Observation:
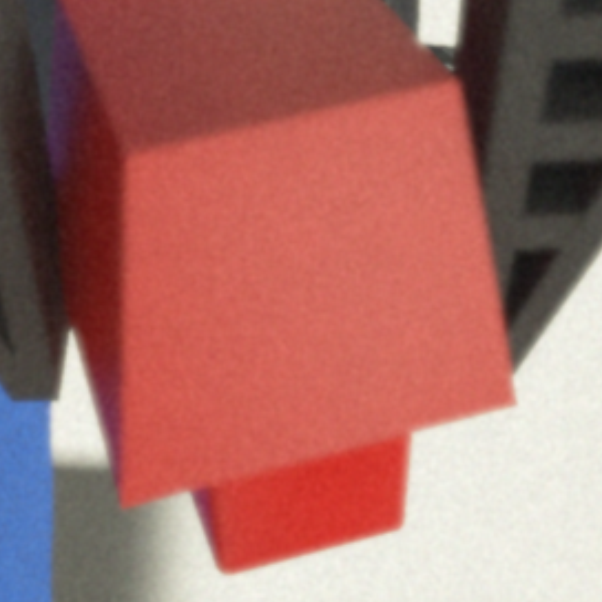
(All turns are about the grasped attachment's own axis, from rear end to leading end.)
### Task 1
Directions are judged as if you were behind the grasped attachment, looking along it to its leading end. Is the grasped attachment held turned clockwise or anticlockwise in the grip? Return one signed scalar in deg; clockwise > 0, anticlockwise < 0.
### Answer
-16.6

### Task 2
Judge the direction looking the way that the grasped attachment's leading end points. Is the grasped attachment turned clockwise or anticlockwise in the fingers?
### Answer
Anticlockwise

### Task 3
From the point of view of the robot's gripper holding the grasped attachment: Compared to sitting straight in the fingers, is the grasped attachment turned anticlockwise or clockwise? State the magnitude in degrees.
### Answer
16.6° anticlockwise

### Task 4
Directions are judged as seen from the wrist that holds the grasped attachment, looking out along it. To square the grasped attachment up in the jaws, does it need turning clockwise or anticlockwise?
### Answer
Clockwise
